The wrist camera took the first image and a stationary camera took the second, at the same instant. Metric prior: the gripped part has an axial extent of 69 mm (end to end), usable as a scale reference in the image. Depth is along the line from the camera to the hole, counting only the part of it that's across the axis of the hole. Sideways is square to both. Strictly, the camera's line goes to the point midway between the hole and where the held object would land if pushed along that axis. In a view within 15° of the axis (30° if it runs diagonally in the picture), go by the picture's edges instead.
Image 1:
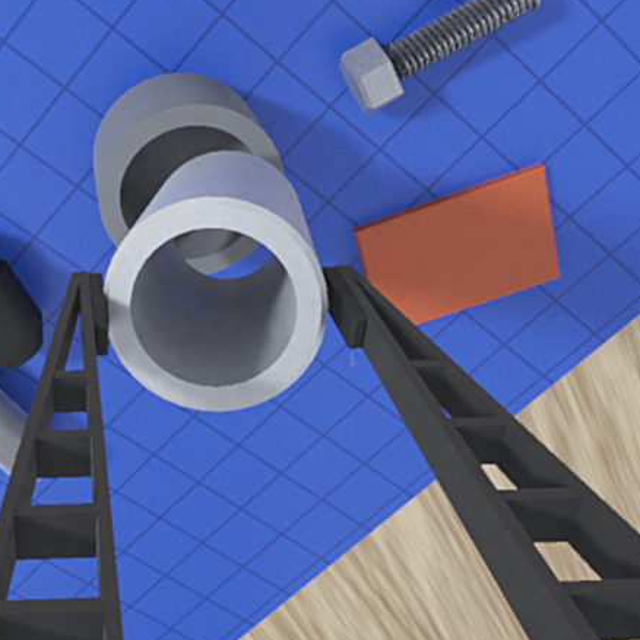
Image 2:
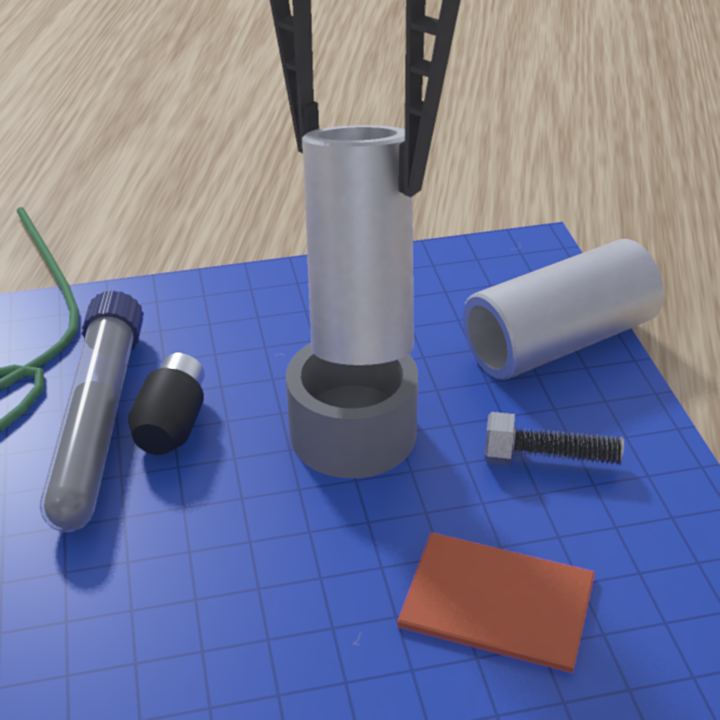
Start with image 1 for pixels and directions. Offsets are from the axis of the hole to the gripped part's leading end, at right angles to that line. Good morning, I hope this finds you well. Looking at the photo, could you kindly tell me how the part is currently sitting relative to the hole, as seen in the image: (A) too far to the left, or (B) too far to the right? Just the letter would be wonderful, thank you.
B

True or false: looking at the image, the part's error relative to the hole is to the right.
True

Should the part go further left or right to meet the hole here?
left

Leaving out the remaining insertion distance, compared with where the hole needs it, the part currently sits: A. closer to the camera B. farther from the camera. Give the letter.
B

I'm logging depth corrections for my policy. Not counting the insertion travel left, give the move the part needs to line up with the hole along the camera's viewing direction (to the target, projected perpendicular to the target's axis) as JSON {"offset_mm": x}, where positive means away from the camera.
{"offset_mm": -3.2}

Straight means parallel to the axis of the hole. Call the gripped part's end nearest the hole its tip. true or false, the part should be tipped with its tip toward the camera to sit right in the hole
true

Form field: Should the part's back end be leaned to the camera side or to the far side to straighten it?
The back end should be leaned 18° to the far side.

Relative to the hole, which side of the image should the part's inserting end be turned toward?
Left

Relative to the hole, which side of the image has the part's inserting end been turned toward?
Right

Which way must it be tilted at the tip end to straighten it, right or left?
left
